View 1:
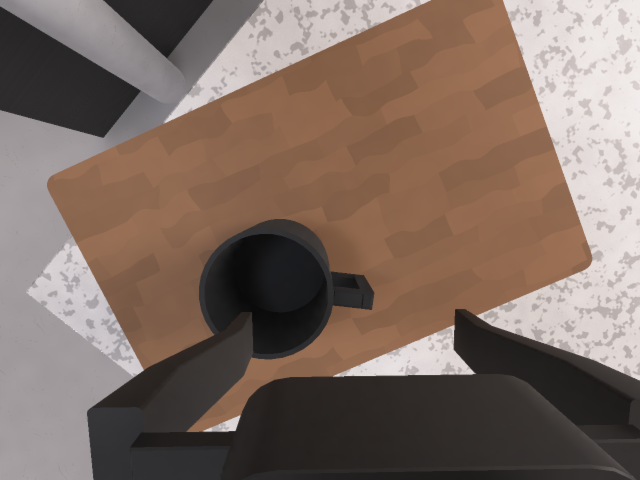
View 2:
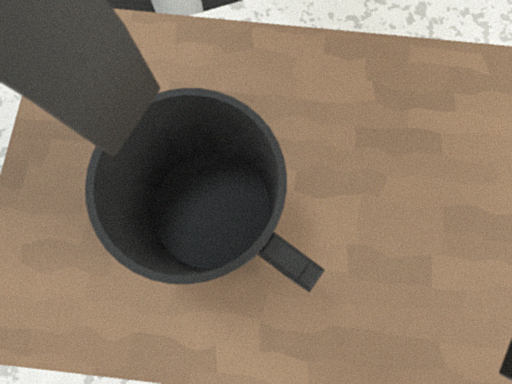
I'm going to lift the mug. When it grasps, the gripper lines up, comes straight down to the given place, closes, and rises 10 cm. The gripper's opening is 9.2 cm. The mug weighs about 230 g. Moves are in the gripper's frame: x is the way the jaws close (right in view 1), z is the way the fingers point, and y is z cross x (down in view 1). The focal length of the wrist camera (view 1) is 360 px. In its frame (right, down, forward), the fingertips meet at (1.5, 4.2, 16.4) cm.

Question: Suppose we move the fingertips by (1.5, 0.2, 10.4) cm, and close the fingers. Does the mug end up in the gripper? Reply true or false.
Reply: true
